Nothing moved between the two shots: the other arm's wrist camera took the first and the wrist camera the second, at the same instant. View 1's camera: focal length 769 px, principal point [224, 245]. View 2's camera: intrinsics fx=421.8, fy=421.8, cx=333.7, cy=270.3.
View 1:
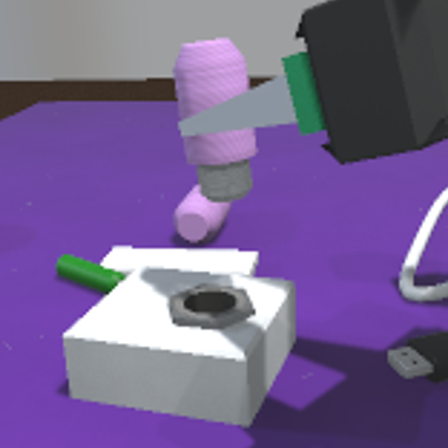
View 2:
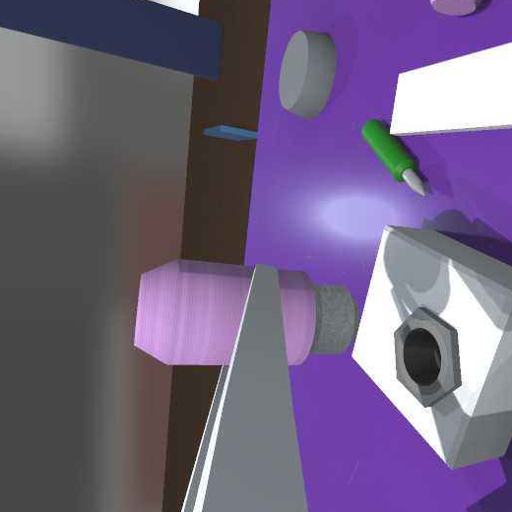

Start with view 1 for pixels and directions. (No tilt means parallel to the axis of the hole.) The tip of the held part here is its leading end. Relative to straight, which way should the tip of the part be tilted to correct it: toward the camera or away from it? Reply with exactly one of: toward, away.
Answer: away
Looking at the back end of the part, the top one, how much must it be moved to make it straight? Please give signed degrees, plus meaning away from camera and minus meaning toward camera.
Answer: -3°
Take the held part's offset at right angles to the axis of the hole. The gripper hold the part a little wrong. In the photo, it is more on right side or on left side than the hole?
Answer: Right side
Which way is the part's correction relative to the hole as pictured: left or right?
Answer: Left
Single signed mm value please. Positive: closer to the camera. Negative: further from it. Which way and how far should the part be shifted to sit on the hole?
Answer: 13.5
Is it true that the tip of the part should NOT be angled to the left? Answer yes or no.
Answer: no
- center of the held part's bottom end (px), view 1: [227, 197]
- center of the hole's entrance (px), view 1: [210, 302]
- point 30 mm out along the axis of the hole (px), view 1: [205, 217]
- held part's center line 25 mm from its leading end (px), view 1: [217, 123]
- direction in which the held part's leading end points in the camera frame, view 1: [0.14, 0.94, 0.31]
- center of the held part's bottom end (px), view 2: [348, 319]
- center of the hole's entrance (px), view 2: [421, 356]
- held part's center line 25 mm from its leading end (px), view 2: [255, 315]
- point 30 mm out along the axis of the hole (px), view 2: [339, 363]
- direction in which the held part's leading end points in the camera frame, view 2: [0.91, 0.09, 0.40]
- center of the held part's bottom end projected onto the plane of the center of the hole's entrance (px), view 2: [439, 317]
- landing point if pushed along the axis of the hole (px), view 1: [231, 284]
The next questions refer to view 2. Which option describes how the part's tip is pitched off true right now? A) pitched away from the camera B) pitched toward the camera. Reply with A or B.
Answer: B
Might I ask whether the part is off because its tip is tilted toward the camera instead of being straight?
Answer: Yes
